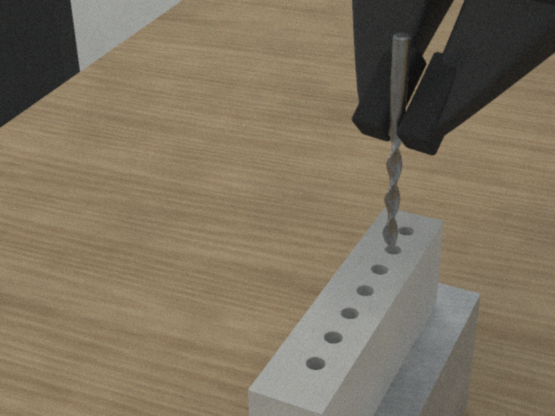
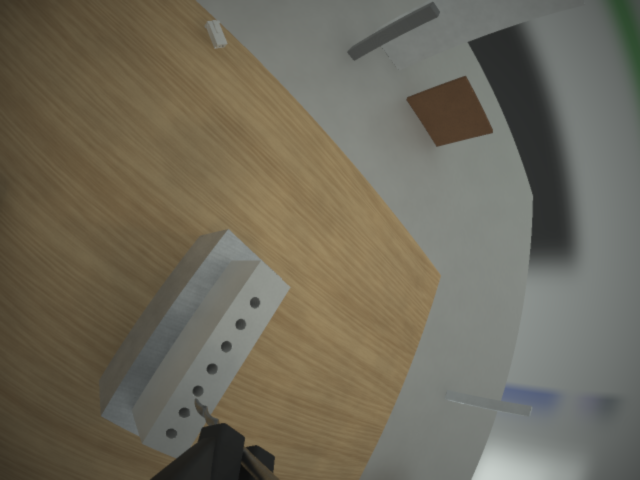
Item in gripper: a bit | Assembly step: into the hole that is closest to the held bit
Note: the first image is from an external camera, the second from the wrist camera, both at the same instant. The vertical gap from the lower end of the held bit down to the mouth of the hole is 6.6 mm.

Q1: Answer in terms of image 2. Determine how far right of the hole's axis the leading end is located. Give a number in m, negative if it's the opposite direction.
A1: -0.0026
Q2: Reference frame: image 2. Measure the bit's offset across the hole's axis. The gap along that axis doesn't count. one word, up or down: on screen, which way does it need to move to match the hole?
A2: up
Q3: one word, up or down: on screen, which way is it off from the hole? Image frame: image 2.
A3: down
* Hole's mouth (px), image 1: (379, 269)
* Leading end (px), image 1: (389, 242)
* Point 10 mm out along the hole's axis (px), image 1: (381, 235)
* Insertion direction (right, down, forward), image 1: [0.01, 0.85, 0.52]
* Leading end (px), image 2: (197, 403)
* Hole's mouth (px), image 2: (198, 391)
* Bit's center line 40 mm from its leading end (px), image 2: (257, 469)
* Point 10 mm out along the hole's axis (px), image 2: (208, 402)
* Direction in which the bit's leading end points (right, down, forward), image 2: [-0.64, 0.06, 0.76]
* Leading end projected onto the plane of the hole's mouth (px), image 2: (191, 395)
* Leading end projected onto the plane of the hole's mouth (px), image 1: (388, 265)
